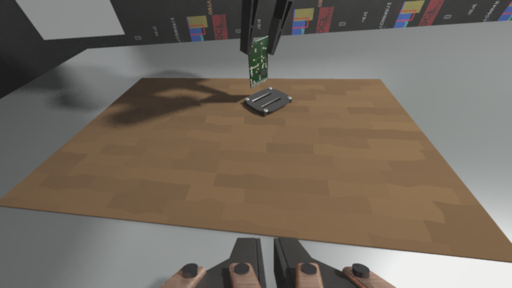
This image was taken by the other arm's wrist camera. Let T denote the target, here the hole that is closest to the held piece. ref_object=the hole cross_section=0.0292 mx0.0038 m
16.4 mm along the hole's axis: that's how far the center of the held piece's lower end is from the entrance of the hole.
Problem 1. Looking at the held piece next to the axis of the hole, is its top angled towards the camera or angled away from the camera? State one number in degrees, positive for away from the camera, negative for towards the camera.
-7
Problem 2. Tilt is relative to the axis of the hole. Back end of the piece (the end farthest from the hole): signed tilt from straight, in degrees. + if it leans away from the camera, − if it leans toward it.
-7°
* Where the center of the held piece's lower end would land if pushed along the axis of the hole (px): (259, 95)
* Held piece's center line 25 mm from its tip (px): (258, 64)
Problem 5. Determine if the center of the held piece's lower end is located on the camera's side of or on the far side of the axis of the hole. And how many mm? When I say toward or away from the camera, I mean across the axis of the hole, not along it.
Unclear from this view: probably between 1.0 mm to the far side and 12.0 mm to the far side. A closer look or another angle would help.
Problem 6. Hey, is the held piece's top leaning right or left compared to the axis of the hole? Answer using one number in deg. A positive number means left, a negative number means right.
1
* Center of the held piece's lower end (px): (259, 83)
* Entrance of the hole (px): (262, 97)
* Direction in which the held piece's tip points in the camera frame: [0.07, 0.62, 0.78]
